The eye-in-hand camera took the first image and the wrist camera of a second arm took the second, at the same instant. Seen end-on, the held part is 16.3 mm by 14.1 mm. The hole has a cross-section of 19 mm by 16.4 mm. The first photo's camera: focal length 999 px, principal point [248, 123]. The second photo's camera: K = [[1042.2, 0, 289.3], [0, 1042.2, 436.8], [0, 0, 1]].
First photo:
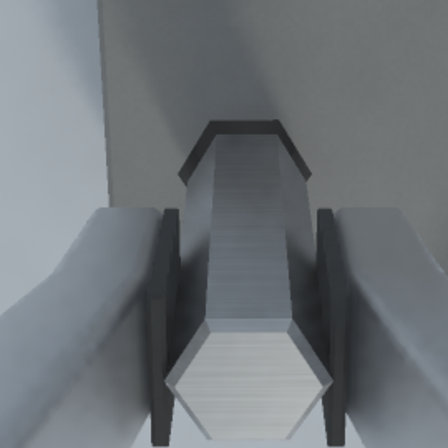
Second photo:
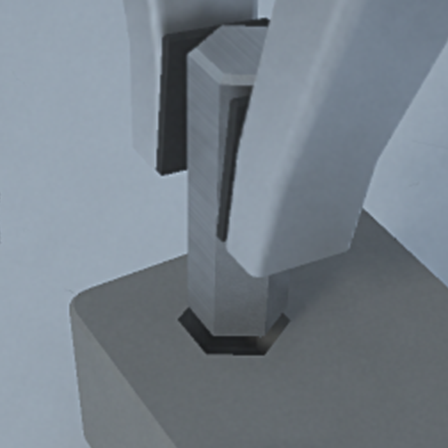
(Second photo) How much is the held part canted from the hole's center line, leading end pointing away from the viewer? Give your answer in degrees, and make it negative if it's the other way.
0
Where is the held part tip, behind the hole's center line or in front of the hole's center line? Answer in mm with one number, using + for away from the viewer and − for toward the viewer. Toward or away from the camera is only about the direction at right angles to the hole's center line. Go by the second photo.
-0.1
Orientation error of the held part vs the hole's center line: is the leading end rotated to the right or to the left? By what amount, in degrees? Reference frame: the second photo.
0°
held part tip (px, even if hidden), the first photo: [246, 178]
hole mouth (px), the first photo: [244, 174]
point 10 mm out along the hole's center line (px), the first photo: [244, 206]
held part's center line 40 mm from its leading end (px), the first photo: [248, 347]
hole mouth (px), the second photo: [234, 320]
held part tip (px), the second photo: [237, 310]
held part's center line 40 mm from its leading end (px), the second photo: [247, 93]
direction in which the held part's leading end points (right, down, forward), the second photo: [-0.07, 0.65, 0.76]
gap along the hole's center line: 2.3 mm
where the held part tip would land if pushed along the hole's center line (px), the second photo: [236, 320]
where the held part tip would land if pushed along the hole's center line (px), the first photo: [246, 171]
